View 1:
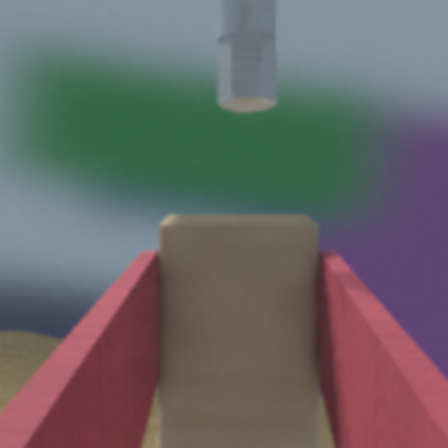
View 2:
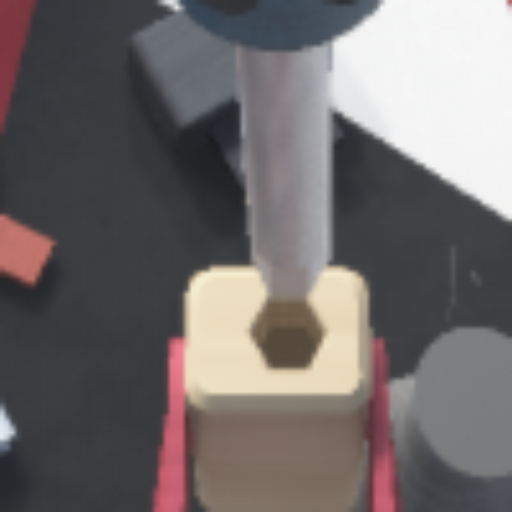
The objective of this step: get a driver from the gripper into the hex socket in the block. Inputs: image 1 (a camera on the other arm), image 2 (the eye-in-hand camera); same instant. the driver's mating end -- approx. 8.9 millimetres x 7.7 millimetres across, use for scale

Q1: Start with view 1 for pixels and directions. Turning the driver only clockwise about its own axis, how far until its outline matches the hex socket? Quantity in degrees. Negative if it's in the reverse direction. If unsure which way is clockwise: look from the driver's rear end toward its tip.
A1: -2

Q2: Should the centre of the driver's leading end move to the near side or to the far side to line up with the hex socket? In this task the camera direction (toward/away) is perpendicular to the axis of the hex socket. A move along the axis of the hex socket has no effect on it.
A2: near side
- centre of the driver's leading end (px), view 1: (247, 106)
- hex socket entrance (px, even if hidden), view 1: (247, 218)
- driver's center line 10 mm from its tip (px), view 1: (246, 41)
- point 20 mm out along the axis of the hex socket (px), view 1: (247, 82)
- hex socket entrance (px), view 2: (288, 333)
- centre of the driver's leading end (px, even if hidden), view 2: (290, 261)
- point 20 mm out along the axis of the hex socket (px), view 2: (289, 271)
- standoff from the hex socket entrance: 16.9 mm
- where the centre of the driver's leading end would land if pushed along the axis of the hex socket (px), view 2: (289, 313)
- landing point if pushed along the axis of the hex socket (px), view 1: (247, 219)
